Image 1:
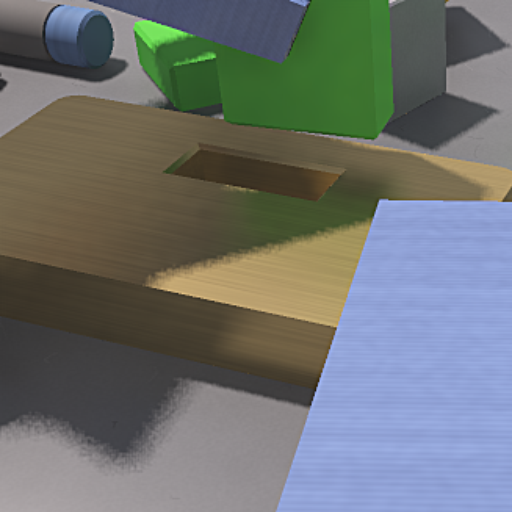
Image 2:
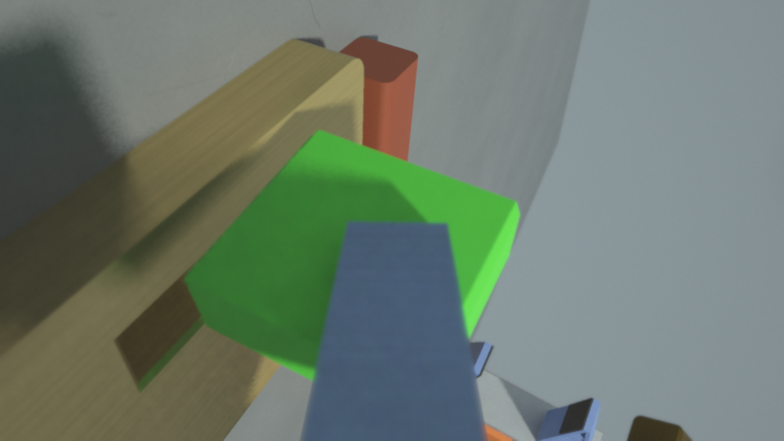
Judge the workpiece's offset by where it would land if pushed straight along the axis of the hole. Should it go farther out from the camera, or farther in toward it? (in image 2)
Farther out from the camera, 6.7 mm.
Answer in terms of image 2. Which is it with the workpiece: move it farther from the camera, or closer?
Move it farther from the camera, 6.7 mm.
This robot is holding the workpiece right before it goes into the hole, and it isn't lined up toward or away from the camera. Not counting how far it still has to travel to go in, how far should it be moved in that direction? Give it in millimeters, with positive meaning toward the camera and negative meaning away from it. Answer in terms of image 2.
-6.7 mm
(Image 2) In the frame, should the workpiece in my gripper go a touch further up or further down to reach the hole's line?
down
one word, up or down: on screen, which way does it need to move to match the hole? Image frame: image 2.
down
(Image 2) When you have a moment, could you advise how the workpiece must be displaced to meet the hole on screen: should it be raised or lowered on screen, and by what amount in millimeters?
Lowered, 13.3 mm
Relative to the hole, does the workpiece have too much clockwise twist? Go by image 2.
No.
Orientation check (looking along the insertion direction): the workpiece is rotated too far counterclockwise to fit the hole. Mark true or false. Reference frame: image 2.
True
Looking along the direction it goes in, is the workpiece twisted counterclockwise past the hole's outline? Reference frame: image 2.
Yes.
